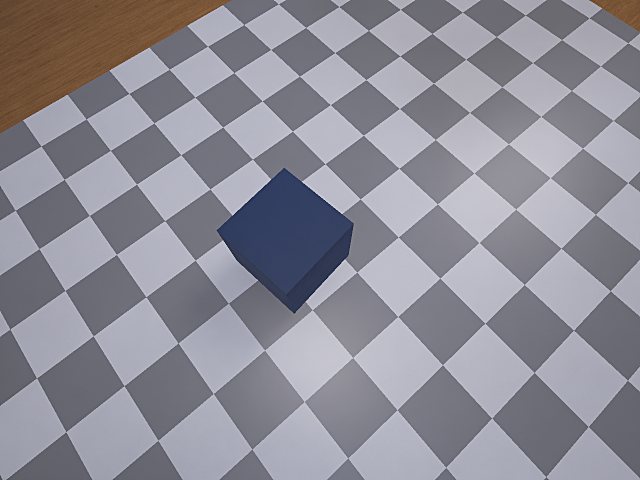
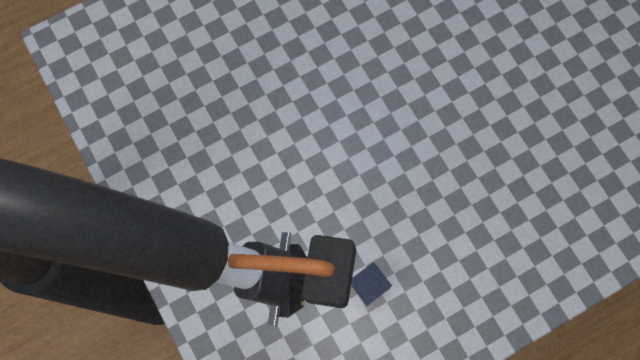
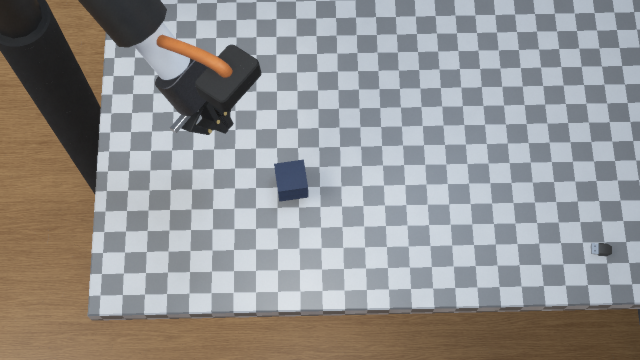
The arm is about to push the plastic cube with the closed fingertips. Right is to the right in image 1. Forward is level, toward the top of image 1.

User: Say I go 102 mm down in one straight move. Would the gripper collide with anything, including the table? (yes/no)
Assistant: no
